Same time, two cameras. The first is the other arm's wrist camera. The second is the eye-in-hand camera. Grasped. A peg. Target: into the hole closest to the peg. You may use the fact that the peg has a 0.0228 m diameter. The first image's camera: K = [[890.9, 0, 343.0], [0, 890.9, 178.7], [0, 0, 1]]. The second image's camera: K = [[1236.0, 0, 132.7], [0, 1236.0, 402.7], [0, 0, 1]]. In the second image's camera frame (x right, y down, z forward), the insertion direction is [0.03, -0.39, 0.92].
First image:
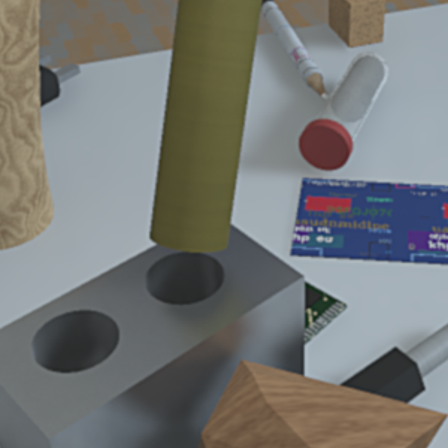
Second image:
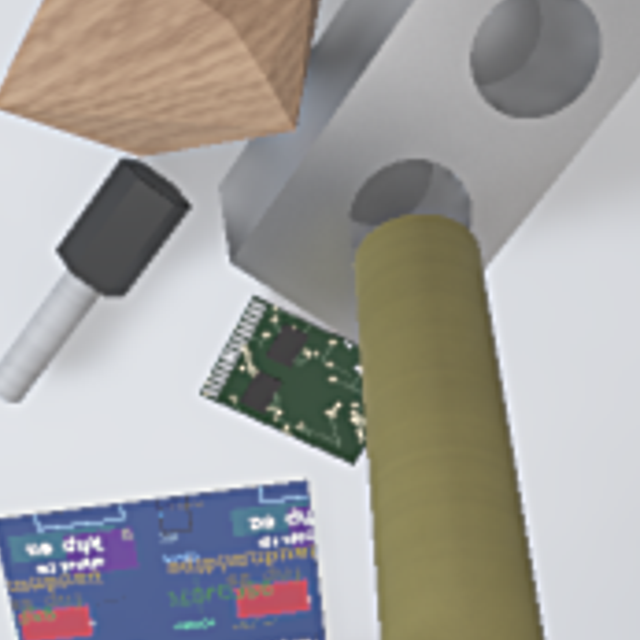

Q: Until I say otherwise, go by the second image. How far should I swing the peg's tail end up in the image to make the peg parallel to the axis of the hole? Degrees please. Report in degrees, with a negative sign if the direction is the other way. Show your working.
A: Leading end at (416, 260)
50 mm back along its center line: (442, 478)
If it were straight, that would be at (478, 359)
The difference has a component of 133.6 px down in the image
At about 6.02 px/mm, that's 133.6 / 6.02 = 22.2 mm
Its tail end leans asin(22.2 / 50) = 26° that way, so its leading end points up in the image
Answer: 26

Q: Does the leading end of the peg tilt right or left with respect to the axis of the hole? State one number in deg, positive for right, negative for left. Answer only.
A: 2

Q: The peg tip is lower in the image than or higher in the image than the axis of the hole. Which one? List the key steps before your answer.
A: Leading end at (416, 260), hole at (410, 219)
Gap along the axis ≈ 9.8 mm
Pushed straight in, it lands at (407, 246)
Its miss has a component of 26.3 px down in the image
Scale that way ≈ 5.12 px/mm
Offset = 26.3 / 5.12 = 5.1 mm
Answer: Lower
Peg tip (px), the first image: (188, 240)
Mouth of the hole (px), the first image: (184, 277)
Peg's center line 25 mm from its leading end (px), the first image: (199, 157)
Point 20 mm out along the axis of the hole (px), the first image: (179, 224)
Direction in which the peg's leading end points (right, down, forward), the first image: [-0.16, 0.97, 0.18]
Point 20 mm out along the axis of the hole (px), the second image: (430, 249)
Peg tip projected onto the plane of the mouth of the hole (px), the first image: (191, 266)
